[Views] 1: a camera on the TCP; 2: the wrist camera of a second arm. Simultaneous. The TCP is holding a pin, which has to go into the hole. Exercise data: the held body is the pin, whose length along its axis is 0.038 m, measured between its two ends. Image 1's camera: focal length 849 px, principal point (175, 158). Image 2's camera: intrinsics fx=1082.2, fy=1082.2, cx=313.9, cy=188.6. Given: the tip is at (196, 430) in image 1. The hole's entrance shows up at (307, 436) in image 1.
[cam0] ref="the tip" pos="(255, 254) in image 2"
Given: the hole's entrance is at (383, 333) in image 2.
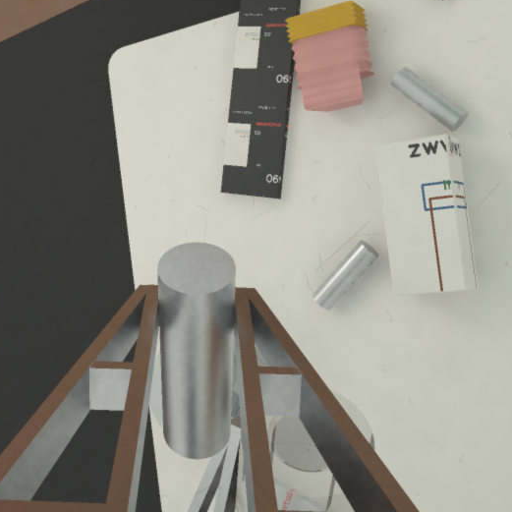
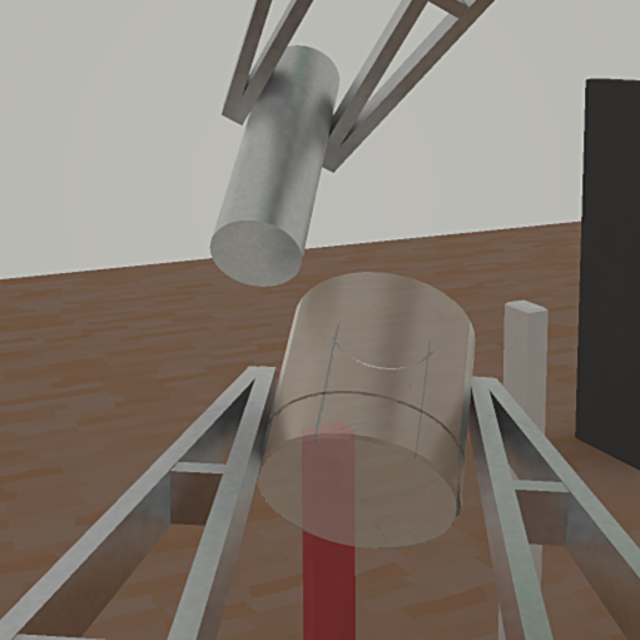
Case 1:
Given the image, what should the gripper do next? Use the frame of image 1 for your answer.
Swing the pin's back end 2.2 degrees closer to the camera, pivoting on its tip. Shift the pin 19.5 mm right and 2.9 mm farther from the camera. Then slide it straight in.
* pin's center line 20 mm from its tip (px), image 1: (196, 351)
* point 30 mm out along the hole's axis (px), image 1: (324, 320)
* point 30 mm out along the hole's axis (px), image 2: (409, 178)
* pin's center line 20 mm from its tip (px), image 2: (281, 153)
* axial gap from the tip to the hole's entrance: 2.0 mm
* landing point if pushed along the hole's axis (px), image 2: (252, 265)
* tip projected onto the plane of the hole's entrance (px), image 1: (196, 437)
